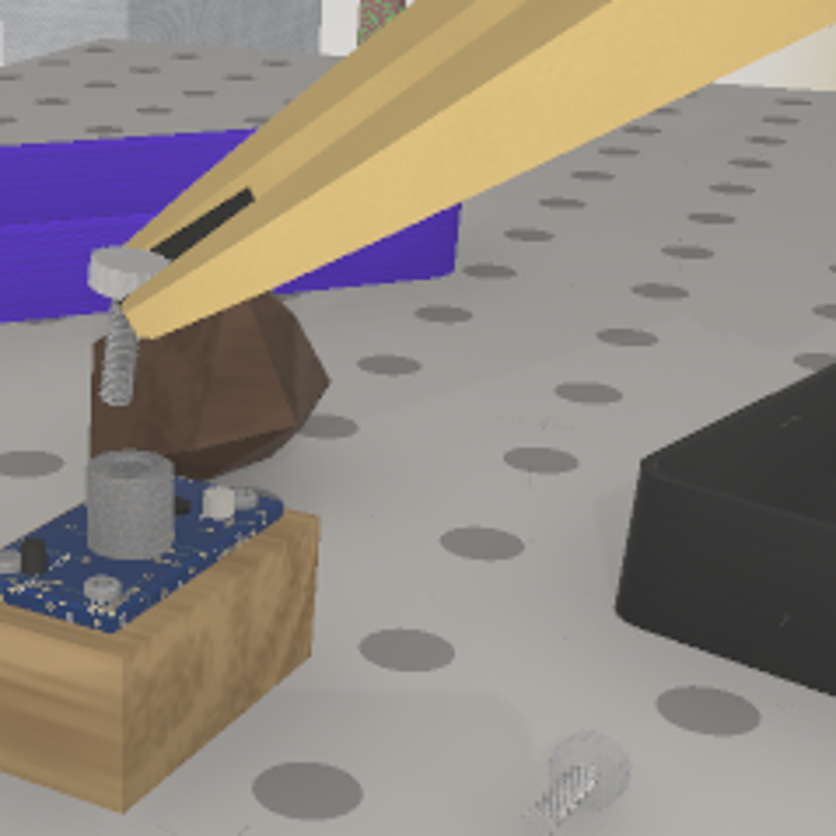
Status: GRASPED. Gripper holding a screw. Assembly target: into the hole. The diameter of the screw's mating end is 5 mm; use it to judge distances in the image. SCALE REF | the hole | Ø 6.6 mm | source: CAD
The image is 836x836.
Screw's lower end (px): (115, 398)
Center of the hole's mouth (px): (129, 464)
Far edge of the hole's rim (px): (129, 457)
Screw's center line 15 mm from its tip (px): (127, 302)
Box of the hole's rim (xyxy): [108, 457, 150, 472]
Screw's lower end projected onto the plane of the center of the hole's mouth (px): (115, 459)

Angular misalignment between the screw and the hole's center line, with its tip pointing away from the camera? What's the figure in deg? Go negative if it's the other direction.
4
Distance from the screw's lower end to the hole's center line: 3.0 mm
